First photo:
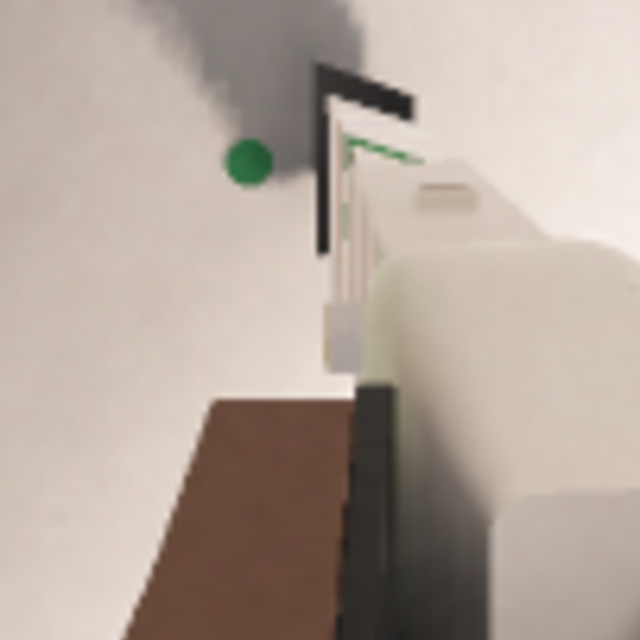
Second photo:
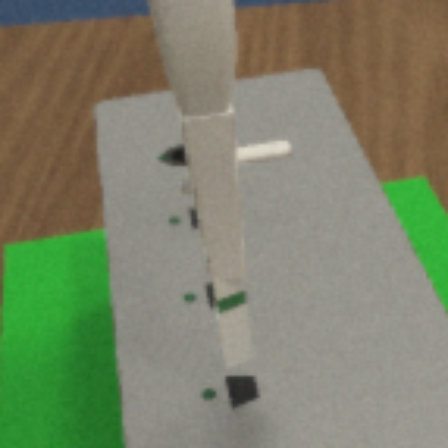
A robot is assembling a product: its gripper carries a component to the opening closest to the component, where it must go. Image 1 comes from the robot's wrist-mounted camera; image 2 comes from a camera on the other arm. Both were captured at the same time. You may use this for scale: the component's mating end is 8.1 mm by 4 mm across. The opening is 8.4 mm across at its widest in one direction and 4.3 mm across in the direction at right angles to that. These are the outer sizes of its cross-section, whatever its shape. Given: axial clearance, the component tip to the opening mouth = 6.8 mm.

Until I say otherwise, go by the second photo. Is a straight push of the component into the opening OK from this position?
Yes. It's lined up and straight, so push it straight in.
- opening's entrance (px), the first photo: (365, 158)
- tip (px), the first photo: (377, 190)
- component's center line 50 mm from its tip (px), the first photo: (517, 489)
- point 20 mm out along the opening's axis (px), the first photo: (408, 252)
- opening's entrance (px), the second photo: (242, 389)
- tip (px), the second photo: (237, 351)
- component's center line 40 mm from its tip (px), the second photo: (201, 89)
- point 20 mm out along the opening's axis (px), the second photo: (226, 271)
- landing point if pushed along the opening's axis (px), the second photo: (242, 389)
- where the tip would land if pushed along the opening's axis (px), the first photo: (363, 160)
